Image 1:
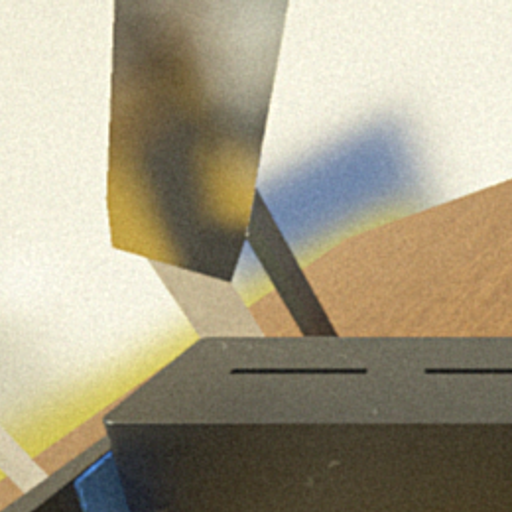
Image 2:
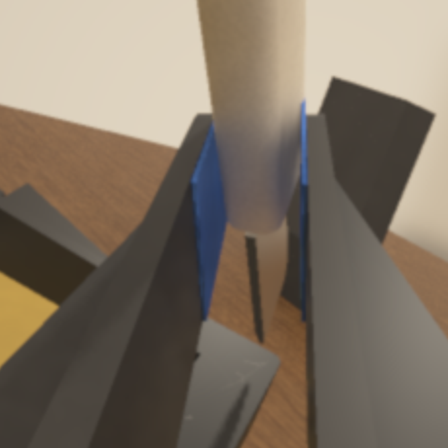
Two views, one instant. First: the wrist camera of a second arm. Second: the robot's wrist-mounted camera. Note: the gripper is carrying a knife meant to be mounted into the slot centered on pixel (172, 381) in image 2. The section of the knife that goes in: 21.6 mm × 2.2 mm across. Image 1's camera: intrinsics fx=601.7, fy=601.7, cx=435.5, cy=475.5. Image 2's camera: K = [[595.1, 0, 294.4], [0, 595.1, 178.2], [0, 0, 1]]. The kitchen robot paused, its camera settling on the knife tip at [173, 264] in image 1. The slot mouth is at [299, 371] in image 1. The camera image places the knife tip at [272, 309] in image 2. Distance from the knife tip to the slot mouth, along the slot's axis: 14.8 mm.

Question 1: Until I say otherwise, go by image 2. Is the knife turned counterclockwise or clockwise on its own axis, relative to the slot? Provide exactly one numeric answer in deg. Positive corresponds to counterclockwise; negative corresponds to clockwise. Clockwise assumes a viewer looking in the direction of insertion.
9

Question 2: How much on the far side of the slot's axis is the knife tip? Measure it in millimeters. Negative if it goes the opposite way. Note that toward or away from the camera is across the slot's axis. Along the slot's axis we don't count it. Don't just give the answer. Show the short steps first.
Image 2: tip at [272, 309], slot at [172, 381]
Image 1: tip at [173, 264], slot at [299, 371]
Let g be the gap along the axis, d the offset away from image 2's camera, and s the offset to the right in image 2
s ≈ 17.4 mm
In image 2 it looks 23.5 mm out along the axis: 0.6 g + 0.8 d - 0.07 s = 23.5
In image 1 it looks 19.7 mm out along the axis: 0.95 g + 0.01 d + 0.31 s = 19.7
Solving: g = 14.9 mm, d = 19.8 mm
=> 19.8

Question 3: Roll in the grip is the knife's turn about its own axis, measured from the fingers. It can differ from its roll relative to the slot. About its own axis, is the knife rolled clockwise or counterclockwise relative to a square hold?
Clockwise

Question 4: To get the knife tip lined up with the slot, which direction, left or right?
Left

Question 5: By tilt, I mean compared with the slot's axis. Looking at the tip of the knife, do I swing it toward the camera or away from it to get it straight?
Toward

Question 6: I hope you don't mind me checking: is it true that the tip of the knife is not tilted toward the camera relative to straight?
Yes
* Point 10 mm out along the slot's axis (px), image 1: [292, 310]
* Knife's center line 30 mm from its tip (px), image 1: [195, 72]
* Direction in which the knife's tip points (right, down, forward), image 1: [-0.36, 0.73, 0.59]
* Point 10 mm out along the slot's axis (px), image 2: [180, 355]
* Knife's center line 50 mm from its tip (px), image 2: [266, 188]
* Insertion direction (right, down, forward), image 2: [-0.30, 0.79, 0.53]
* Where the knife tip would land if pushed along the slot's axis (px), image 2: [257, 346]
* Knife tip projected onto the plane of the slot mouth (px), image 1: [190, 347]
